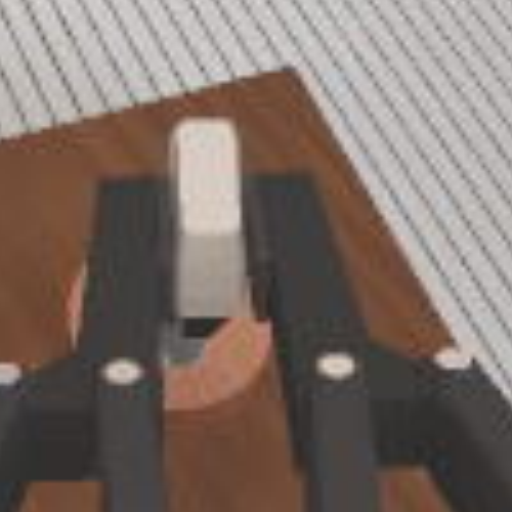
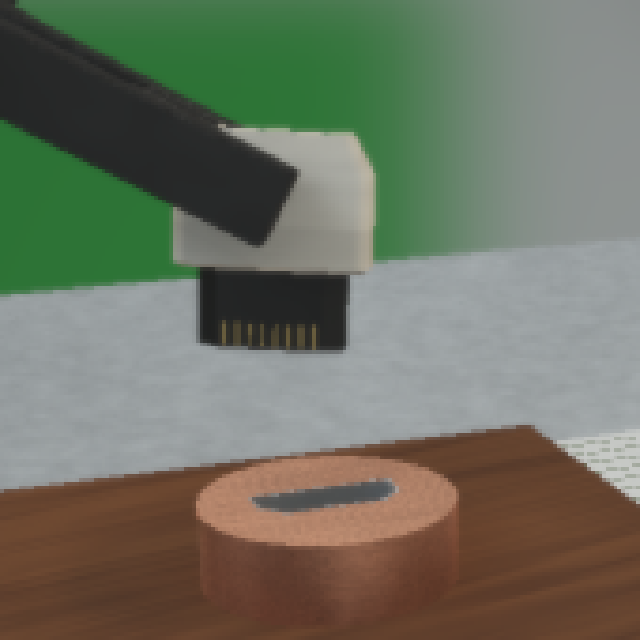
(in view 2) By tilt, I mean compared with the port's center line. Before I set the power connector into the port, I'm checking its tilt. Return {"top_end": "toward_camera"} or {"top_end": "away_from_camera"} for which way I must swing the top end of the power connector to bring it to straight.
{"top_end": "toward_camera"}

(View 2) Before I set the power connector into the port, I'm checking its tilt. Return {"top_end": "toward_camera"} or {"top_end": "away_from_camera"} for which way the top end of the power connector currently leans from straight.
{"top_end": "away_from_camera"}

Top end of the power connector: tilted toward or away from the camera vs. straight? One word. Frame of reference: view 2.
away

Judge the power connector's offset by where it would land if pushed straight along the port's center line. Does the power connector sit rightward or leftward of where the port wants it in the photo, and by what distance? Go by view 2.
Leftward, 7.6 mm

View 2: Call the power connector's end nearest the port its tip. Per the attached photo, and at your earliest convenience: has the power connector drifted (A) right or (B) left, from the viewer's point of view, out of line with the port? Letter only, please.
B

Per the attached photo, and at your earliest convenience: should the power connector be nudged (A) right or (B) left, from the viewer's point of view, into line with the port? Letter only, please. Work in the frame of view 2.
A

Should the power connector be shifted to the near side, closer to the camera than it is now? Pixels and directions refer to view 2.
No

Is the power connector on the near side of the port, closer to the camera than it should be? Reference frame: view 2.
Yes

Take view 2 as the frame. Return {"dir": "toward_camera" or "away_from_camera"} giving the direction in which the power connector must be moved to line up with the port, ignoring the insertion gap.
{"dir": "away_from_camera"}

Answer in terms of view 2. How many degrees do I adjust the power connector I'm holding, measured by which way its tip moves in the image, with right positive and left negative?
4°

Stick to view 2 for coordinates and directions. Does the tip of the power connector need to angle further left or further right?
Further right

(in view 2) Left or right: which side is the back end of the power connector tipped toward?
Right
